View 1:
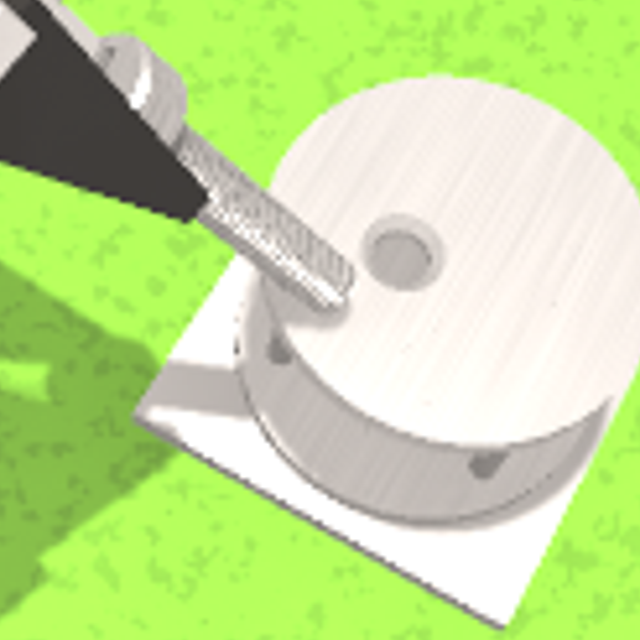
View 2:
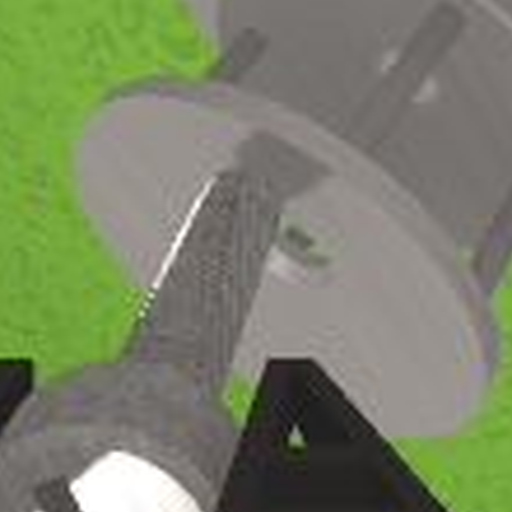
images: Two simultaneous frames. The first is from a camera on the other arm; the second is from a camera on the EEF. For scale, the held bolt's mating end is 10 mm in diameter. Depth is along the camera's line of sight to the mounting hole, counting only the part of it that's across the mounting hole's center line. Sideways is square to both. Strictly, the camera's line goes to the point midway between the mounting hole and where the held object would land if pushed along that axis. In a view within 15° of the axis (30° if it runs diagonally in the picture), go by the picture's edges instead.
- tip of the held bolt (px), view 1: (332, 288)
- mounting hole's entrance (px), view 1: (403, 252)
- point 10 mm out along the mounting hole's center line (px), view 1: (414, 224)
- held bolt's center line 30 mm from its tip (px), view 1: (225, 200)
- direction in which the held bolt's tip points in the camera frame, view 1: [0.60, 0.44, 0.67]
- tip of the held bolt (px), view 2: (242, 203)
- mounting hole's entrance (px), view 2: (288, 253)
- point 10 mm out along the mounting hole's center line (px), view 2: (246, 313)
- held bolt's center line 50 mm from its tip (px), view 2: (136, 452)
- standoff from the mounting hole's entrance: 5 mm
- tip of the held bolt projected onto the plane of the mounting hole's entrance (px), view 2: (266, 173)
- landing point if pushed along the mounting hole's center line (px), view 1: (327, 301)
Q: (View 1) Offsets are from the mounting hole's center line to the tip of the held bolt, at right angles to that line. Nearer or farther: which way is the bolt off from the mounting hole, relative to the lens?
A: Nearer
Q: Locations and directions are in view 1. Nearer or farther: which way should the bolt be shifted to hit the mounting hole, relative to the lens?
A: Farther
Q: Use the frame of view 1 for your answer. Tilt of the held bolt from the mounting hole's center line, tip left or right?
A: right
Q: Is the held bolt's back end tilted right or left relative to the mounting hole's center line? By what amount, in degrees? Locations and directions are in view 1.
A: left, 39°
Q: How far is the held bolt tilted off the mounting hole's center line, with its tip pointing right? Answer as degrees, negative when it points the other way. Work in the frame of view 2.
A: -7
